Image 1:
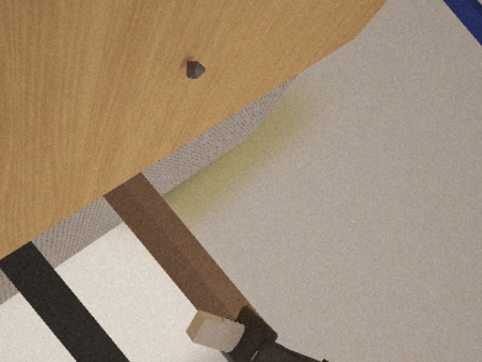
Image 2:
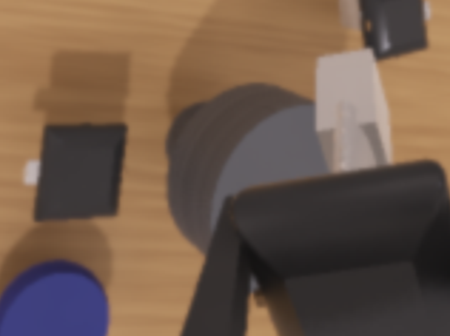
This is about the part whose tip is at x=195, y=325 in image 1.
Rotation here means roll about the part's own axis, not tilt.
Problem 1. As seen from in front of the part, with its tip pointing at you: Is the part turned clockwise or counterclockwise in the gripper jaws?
Clockwise
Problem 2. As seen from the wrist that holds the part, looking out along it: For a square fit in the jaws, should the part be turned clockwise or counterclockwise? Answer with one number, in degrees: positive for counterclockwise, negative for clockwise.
-11.0
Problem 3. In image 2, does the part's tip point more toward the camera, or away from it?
Away
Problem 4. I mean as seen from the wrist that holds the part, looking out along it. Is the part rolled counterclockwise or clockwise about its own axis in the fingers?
Counterclockwise
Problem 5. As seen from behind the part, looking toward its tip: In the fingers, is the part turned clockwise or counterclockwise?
Counterclockwise
